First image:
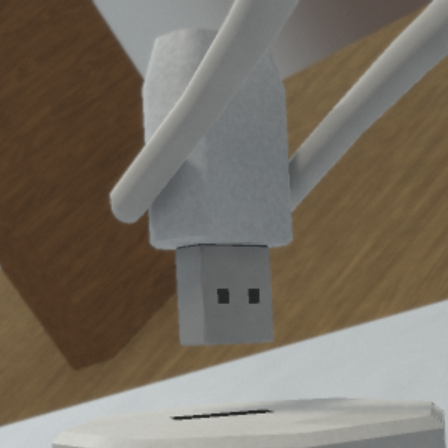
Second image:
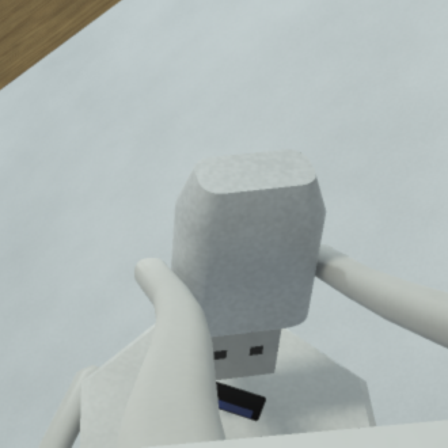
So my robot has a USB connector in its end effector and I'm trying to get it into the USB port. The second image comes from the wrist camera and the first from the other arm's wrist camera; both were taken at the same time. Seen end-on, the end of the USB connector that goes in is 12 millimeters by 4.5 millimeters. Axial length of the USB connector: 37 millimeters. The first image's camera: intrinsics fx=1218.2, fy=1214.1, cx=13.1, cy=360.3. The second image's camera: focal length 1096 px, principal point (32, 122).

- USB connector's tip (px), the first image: (227, 343)
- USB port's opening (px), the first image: (221, 414)
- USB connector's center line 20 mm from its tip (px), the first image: (219, 181)
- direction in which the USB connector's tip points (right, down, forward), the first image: [0.05, 1.00, -0.01]
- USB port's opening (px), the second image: (223, 396)
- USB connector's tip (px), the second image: (230, 367)
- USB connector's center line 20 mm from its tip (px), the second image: (242, 269)
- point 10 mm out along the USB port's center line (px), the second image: (225, 354)
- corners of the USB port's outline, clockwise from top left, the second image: (189, 372), (267, 397), (258, 422), (179, 396)
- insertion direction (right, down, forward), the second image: [0.07, 0.78, 0.62]
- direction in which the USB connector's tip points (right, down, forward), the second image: [0.03, 0.80, 0.60]
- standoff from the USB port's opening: 8.7 mm
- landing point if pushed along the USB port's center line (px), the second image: (228, 404)
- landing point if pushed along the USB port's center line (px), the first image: (232, 414)
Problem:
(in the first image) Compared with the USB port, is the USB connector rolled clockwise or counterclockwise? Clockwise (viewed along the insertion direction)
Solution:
counterclockwise
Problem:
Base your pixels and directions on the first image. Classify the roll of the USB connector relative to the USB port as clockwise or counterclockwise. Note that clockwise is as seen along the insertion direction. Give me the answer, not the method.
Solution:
counterclockwise
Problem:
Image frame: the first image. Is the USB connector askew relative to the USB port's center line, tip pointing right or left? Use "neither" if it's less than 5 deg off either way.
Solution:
neither
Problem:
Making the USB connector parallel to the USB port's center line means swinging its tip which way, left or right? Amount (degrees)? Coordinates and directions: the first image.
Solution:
1 deg right
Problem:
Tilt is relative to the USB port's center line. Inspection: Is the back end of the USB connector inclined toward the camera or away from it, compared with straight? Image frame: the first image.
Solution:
The back end is inclined 3° away from the camera.
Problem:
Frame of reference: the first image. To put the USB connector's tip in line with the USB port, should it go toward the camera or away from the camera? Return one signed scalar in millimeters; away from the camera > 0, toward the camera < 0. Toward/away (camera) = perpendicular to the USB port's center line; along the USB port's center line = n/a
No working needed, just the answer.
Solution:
0.7
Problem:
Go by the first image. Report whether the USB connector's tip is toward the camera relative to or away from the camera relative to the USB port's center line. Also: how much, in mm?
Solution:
0.7 mm toward
